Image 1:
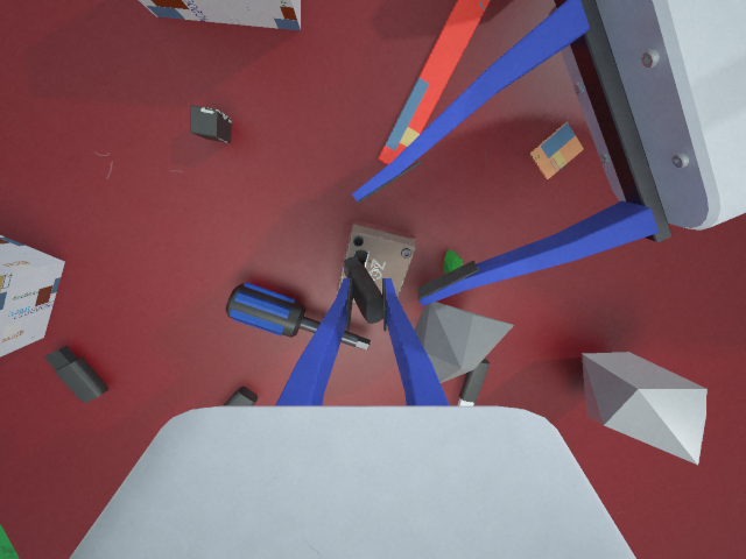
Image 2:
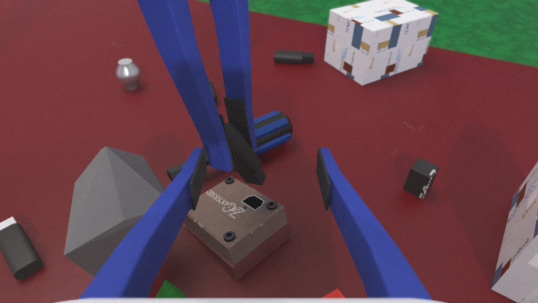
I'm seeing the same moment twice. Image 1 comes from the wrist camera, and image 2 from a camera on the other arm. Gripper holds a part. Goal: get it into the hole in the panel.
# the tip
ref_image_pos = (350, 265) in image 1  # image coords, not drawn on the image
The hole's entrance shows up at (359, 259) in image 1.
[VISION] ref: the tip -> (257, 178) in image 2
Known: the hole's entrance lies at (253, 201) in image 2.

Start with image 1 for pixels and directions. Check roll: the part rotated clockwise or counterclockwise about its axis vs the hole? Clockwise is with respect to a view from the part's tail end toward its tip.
counterclockwise
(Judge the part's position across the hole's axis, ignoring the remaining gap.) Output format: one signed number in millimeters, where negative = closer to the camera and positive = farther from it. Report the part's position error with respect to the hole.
-1.3
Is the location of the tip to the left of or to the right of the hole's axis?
left
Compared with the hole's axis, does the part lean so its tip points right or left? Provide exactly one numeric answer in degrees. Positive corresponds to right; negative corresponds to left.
-21
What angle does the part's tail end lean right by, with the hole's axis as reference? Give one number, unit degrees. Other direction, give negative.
21
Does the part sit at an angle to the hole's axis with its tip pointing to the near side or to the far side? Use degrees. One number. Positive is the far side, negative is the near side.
-4
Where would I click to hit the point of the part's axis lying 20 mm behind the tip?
(359, 283)
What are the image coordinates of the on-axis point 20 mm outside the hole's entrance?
(358, 272)
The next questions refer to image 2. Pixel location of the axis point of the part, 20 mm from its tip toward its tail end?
(242, 159)
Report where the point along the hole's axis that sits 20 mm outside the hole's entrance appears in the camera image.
(247, 176)
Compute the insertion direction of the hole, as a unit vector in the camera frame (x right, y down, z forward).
[0.16, 0.85, 0.51]
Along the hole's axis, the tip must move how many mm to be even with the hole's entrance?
15.0 mm
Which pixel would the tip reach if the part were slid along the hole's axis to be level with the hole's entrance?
(261, 197)
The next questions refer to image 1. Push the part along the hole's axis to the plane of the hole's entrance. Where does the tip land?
(351, 256)
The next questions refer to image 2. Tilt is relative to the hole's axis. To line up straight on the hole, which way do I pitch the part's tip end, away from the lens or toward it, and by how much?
Toward the lens, 11°
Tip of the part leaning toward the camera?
No
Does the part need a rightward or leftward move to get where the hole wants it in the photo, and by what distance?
Leftward, 5.4 mm
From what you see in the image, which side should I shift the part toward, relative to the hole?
The left
